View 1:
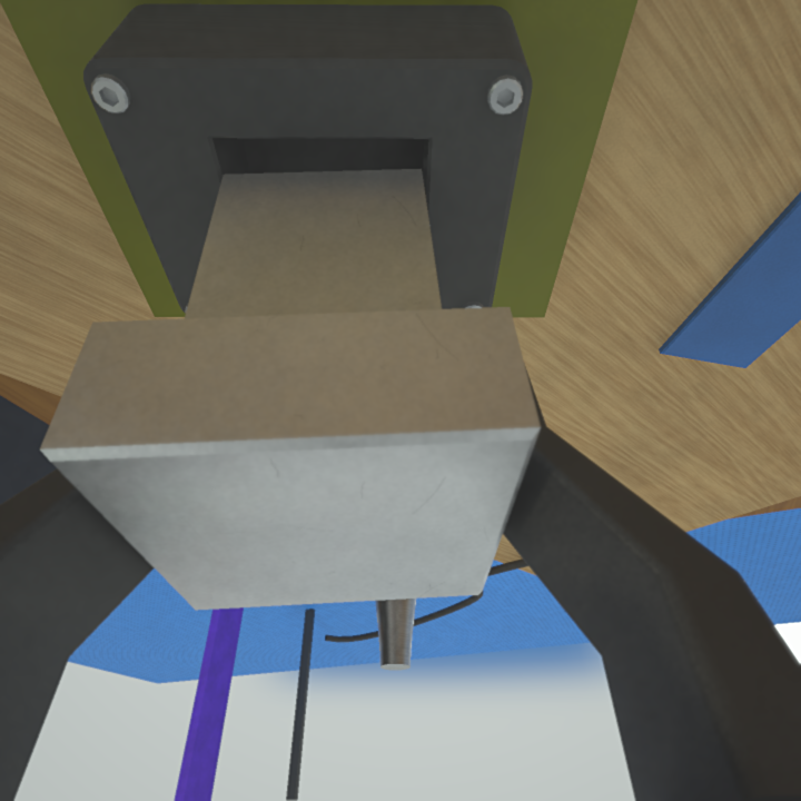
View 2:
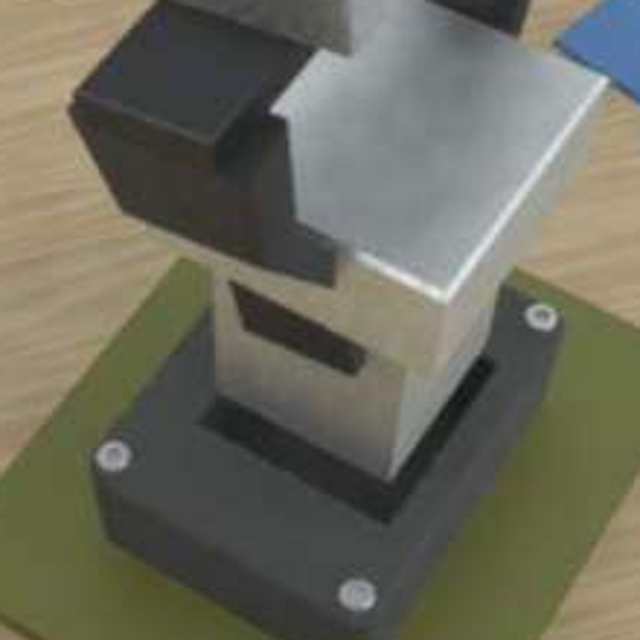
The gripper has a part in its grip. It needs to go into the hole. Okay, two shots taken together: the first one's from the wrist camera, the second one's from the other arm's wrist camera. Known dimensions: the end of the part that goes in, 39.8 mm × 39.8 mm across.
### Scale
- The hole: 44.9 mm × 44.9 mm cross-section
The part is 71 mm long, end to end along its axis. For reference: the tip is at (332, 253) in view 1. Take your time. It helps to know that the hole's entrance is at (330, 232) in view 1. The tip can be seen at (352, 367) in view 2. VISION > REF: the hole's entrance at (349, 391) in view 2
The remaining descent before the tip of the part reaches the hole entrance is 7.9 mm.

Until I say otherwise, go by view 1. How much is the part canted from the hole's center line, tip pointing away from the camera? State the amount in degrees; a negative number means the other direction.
+1

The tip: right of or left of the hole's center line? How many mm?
1.0 mm right

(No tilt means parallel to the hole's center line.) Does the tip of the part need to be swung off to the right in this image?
Yes.

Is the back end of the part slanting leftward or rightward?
It slants rightward.
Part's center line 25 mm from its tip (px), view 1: (329, 330)
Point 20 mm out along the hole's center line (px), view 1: (323, 288)
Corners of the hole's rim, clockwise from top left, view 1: (211, 139), (428, 140), (421, 302), (256, 302)
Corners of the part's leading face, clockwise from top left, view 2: (319, 260), (485, 343), (388, 483), (216, 391)
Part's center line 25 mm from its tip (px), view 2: (360, 289)
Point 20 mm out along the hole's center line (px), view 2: (353, 337)
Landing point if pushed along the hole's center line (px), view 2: (350, 387)
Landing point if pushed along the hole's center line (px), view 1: (335, 231)

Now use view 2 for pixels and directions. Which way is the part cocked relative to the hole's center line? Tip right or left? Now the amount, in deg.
1° left
